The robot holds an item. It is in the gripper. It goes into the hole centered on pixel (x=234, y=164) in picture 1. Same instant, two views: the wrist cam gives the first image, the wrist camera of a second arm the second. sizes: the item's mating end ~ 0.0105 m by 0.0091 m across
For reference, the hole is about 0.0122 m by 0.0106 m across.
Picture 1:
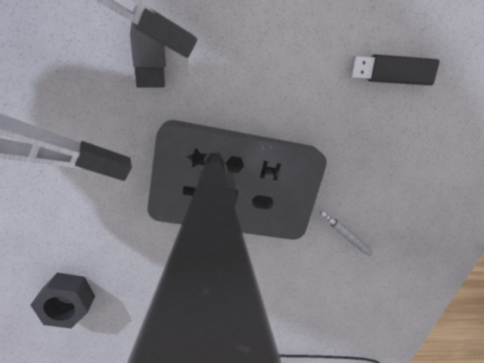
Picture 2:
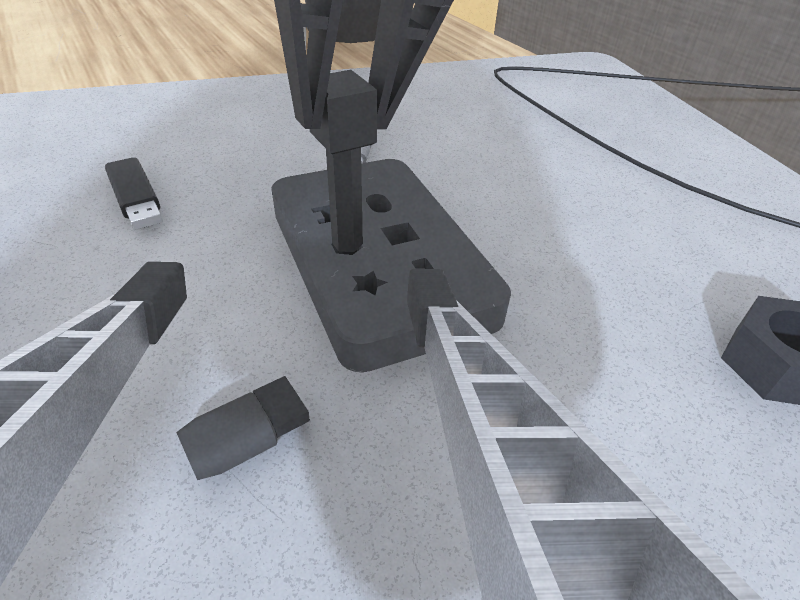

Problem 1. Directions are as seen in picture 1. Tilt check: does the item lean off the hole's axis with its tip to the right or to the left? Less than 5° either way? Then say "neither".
neither
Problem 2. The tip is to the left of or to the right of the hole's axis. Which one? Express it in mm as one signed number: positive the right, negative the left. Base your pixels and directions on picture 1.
-11.3
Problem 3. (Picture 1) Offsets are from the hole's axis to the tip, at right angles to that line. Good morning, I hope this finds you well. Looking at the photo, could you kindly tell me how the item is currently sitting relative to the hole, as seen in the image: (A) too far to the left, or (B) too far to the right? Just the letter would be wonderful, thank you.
A
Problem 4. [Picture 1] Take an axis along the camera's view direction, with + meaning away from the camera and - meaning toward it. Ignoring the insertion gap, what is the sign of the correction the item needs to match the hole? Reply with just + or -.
+
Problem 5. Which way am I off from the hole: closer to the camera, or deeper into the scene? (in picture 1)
Closer to the camera.
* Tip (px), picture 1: [214, 160]
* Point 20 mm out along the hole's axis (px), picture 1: [237, 176]
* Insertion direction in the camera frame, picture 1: [-0.09, -0.36, 0.93]
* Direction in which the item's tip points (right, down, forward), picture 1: [-0.09, -0.36, 0.93]
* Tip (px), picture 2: [347, 243]
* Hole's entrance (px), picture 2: [347, 245]
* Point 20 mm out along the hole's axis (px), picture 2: [344, 200]
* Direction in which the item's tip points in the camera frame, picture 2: [-0.03, 0.73, 0.69]
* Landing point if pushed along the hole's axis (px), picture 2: [348, 269]
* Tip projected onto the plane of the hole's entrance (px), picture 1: [214, 155]
